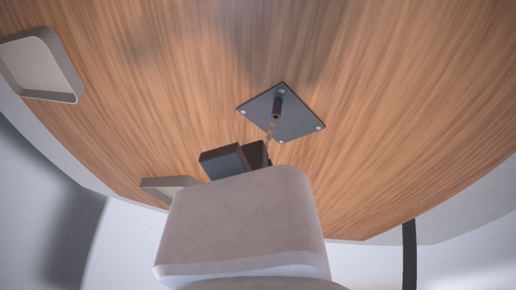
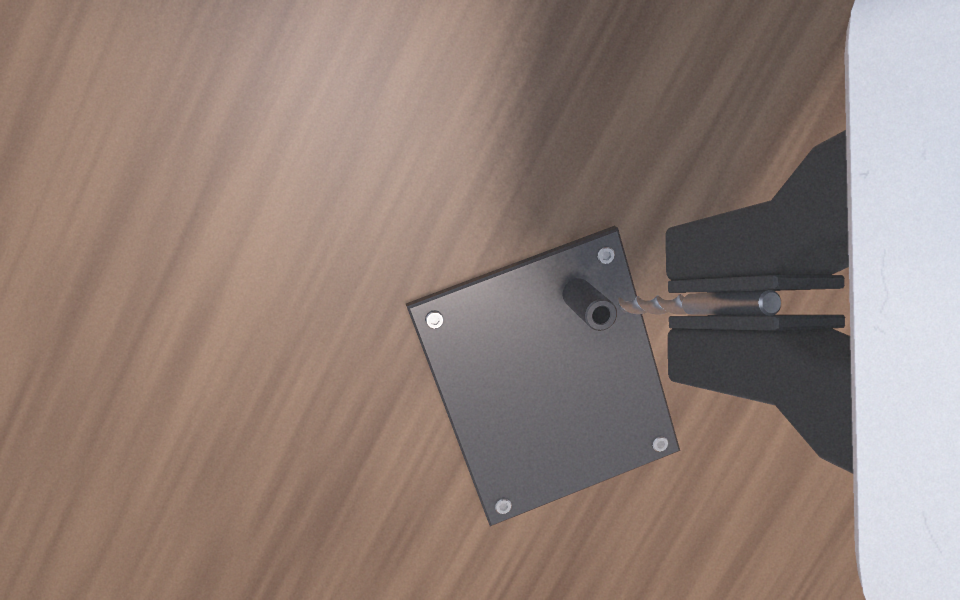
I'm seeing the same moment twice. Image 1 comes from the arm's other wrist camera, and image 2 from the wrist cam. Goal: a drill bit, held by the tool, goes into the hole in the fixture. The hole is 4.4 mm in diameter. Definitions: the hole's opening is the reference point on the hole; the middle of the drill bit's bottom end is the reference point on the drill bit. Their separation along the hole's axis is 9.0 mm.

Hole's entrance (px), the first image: (275, 117)
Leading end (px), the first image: (274, 121)
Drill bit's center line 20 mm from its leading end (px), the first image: (269, 136)
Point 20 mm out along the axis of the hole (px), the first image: (272, 136)
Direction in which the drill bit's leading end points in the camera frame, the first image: [0.23, -0.63, 0.74]
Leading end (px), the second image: (622, 305)
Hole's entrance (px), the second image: (601, 315)
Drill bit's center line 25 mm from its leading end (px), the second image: (671, 304)
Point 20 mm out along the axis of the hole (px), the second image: (630, 341)
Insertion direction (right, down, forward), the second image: [-0.18, -0.27, 0.95]
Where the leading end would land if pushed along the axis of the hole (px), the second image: (609, 294)
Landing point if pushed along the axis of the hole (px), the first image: (275, 112)

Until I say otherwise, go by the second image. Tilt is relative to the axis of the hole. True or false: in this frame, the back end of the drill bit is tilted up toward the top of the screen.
True

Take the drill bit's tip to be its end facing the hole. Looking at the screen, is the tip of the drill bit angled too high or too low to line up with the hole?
Too low

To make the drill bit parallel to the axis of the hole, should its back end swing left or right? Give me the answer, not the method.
Left

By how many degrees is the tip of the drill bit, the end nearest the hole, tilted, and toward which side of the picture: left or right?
3° to the left

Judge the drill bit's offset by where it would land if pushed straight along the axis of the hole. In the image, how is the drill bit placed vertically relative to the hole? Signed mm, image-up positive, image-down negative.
+5.0 mm

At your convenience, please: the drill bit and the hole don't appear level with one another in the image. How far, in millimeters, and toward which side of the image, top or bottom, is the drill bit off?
Toward the top, 5.0 mm

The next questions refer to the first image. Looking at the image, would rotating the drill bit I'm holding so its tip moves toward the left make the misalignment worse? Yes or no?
No

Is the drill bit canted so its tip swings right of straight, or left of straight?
Right

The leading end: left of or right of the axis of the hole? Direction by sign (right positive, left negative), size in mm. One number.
-0.7

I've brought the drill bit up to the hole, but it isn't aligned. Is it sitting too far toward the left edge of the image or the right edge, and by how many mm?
The left edge, 0.7 mm
